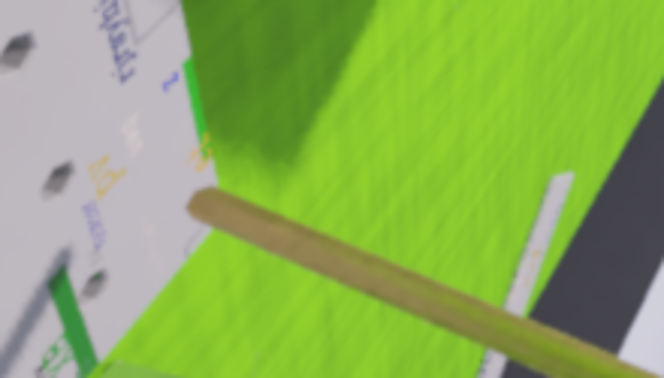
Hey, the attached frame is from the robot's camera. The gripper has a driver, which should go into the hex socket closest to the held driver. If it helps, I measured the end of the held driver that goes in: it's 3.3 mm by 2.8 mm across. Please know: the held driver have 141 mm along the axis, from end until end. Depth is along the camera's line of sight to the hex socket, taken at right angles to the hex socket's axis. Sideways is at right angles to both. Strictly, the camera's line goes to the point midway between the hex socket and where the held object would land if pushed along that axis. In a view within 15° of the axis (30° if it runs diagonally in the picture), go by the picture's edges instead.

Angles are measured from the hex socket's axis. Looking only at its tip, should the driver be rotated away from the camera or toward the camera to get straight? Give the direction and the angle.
Toward the camera, 21°
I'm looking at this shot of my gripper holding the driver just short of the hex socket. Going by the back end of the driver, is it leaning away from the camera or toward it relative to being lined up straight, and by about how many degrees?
Toward the camera, 21°
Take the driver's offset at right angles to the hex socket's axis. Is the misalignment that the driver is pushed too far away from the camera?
Yes
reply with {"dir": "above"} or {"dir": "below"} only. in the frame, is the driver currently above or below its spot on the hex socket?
{"dir": "above"}
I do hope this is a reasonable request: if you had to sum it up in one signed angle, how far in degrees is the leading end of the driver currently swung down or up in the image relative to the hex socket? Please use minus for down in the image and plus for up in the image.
+6°
